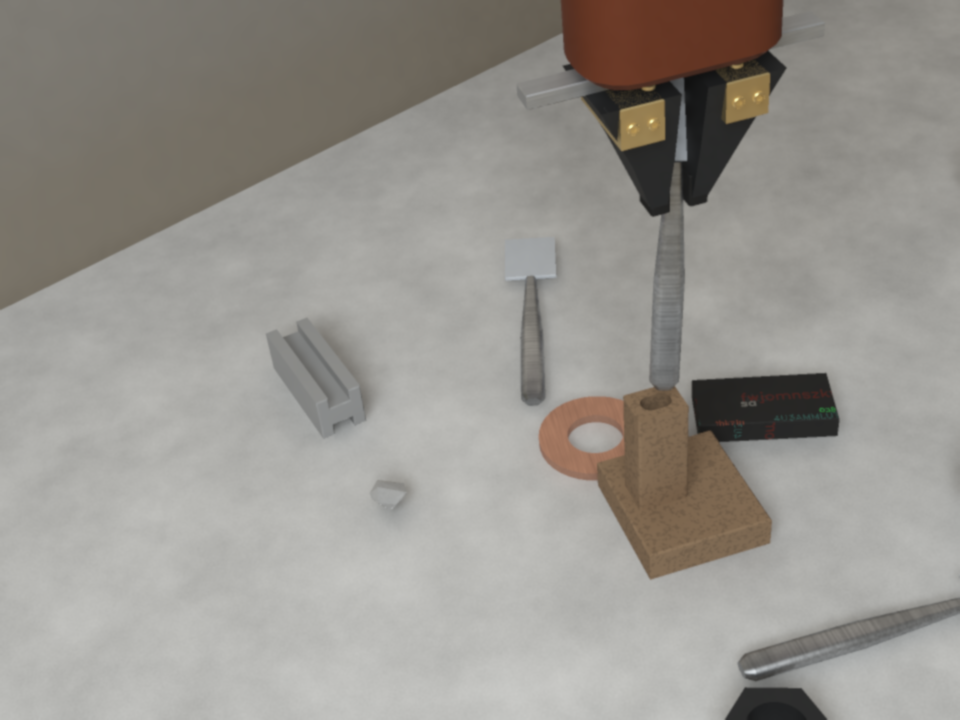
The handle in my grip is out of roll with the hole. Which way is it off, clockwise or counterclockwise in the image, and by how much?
Clockwise, by 19°.
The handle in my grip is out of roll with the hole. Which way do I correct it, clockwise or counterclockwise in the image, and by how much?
Counterclockwise, by 19°.
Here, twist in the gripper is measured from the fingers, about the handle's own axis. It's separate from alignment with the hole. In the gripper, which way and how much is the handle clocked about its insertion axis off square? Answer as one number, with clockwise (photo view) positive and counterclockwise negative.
19°
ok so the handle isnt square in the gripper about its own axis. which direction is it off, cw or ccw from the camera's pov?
cw
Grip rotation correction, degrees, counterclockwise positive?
+19°
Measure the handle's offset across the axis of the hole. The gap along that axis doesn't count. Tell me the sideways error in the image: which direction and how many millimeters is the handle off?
Right, 3.5 mm
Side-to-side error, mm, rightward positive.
3.5 mm
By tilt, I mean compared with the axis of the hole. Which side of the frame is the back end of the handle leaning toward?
Right
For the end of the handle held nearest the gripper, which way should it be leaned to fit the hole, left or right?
left
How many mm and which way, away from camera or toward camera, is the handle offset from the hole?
2.0 mm toward the camera.
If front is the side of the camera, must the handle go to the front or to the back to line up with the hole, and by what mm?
To the back, 2.0 mm.
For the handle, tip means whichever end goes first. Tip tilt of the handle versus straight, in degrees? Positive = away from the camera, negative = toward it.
-4°
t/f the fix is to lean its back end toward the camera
true
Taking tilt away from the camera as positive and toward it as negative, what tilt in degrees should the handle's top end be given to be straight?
-4°
